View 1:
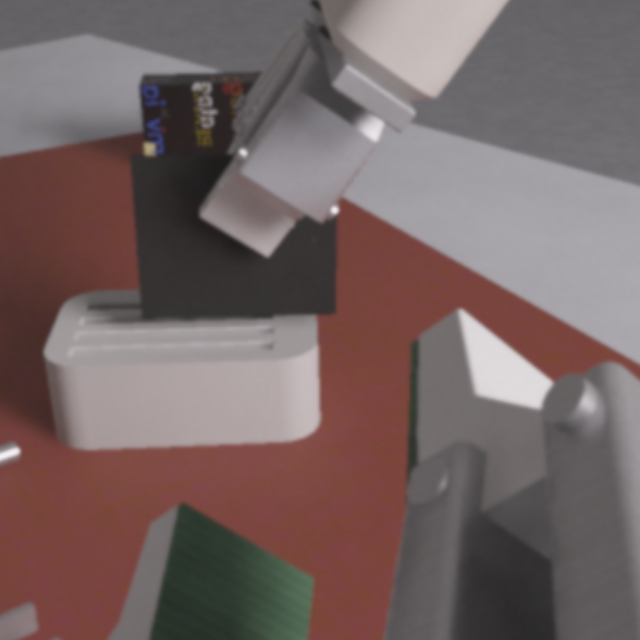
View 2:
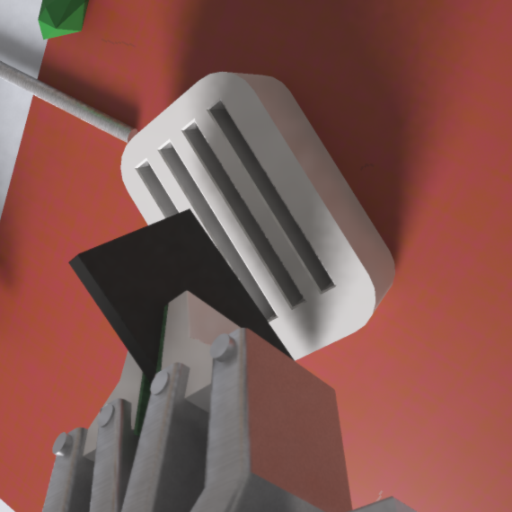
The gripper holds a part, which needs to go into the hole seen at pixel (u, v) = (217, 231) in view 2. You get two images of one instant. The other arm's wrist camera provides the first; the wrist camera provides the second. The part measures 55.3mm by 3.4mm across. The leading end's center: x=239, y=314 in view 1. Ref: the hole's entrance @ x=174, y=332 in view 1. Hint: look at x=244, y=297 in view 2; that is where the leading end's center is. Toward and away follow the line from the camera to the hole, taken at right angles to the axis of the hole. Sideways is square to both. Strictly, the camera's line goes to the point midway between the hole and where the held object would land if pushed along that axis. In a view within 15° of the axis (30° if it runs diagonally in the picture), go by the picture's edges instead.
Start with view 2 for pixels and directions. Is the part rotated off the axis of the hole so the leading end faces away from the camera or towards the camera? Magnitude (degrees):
0 deg

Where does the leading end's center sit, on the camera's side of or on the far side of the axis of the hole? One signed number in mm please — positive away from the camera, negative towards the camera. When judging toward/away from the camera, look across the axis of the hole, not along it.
0

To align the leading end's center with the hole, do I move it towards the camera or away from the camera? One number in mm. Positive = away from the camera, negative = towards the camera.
0

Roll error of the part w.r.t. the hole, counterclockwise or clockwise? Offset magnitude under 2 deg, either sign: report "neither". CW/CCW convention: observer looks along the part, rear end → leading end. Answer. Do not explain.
Counterclockwise

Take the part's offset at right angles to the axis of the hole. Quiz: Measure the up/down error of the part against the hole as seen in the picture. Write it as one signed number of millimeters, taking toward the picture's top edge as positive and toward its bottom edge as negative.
-19 mm

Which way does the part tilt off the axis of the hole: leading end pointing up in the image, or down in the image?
Up
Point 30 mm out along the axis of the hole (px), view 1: x=165, y=236
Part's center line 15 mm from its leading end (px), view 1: x=238, y=266
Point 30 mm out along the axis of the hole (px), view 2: x=159, y=257
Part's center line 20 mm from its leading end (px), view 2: x=212, y=324
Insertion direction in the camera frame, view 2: [0.44, -0.23, 0.87]
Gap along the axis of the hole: 5 mm
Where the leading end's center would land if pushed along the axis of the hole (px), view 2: x=252, y=291
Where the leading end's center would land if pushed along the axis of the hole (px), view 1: x=241, y=331

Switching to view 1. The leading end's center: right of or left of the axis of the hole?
Right

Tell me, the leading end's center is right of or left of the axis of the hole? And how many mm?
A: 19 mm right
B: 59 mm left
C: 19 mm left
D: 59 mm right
A
